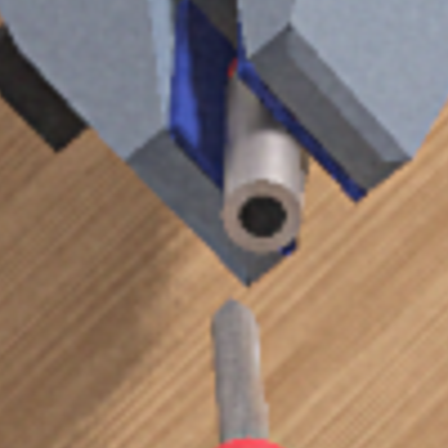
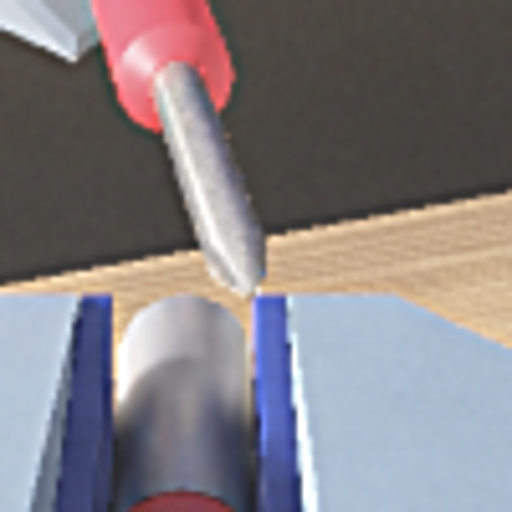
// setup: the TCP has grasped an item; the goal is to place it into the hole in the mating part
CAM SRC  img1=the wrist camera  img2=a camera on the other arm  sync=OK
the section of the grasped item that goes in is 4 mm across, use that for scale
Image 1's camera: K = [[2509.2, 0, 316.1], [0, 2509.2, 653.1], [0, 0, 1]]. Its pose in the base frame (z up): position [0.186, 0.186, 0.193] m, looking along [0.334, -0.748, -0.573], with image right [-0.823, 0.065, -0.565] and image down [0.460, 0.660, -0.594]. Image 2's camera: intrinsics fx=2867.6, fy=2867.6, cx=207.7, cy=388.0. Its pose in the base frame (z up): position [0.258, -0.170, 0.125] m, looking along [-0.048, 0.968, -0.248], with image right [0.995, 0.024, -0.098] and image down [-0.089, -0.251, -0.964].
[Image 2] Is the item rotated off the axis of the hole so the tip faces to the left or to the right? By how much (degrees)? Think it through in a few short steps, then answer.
Tip at (251, 296)
50 mm back along its center line: (161, 38)
If it were straight, that would be at (242, 84)
The difference has a component of 80.5 px to the left
At about 13.18 px/mm, that's 80.5 / 13.18 = 6.1 mm
Its tail end leans asin(6.1 / 50) = 7° that way, so its tip points to the right
Final answer: 7° right
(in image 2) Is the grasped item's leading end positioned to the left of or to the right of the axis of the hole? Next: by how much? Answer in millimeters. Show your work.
Tip at (251, 296), hole at (186, 356)
Gap along the axis ≈ 11.3 mm
Pushed straight in, it lands at (254, 361)
Its miss has a component of 68.5 px to the right
Scale that way ≈ 17.81 px/mm
Offset = 68.5 / 17.81 = 3.8 mm
Final answer: 3.8 mm right
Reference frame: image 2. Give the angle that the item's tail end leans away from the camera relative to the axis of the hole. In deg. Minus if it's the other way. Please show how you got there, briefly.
Tip at (251, 296)
50 mm back along its center line: (161, 38)
If it were straight, that would be at (242, 84)
The difference has a component of 48.3 px nearer to the camera
At about 12.86 px/mm, that's 48.3 / 12.86 = 3.8 mm
Its tail end leans asin(3.8 / 50) = 4° that way, so its tip points further from the camera
Final answer: -4
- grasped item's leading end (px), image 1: (231, 301)
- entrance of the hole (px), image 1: (262, 216)
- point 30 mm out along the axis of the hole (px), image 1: (261, 378)
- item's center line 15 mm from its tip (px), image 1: (237, 363)
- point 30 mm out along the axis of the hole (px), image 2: (189, 200)
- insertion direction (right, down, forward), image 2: [0.00, 0.35, -0.94]
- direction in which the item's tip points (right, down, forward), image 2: [0.12, 0.42, -0.90]
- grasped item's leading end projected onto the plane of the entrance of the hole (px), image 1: (233, 243)
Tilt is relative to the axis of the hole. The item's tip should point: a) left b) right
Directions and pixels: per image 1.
b
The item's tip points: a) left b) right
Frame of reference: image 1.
a
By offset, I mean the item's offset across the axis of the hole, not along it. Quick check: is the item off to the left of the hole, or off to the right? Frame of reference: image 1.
It's off to the left.
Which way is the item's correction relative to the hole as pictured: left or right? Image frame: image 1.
Right
